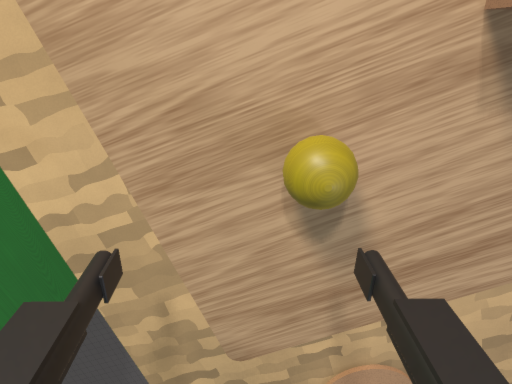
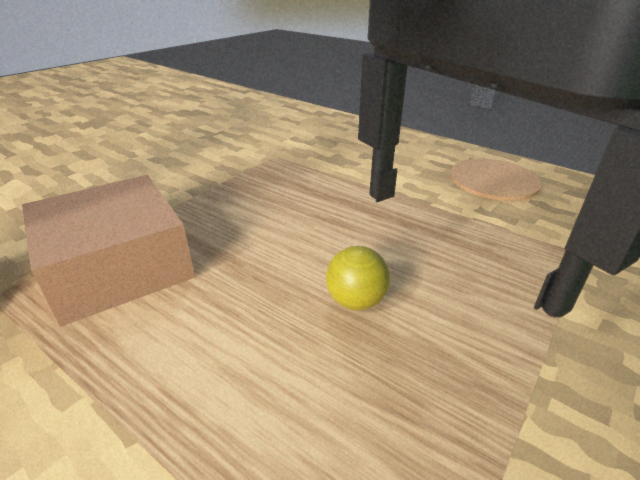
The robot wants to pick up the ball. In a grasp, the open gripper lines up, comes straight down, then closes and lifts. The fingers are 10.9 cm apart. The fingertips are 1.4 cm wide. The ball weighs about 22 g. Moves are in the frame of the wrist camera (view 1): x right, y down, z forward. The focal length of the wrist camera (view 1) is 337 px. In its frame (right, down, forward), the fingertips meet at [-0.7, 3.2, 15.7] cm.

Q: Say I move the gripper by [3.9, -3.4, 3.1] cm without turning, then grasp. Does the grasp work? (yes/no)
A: yes
